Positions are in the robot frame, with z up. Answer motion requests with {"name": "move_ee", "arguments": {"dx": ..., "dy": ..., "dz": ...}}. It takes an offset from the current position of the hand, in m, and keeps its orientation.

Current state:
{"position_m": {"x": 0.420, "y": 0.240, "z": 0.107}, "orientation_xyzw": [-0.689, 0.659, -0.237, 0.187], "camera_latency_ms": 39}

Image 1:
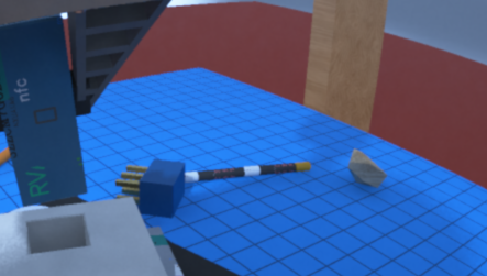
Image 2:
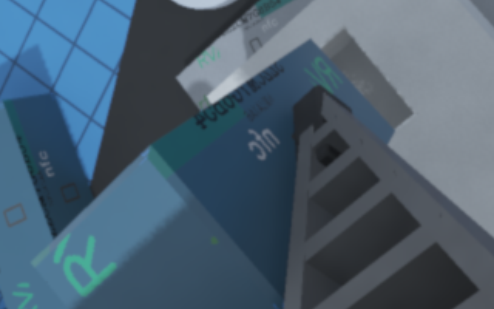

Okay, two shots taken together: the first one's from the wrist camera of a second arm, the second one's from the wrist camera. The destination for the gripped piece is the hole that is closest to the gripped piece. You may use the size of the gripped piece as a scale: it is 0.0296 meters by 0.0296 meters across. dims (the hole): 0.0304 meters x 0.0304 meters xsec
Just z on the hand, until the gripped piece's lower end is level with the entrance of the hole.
{"name": "move_ee", "arguments": {"dx": 0.000, "dy": 0.000, "dz": -0.028}}
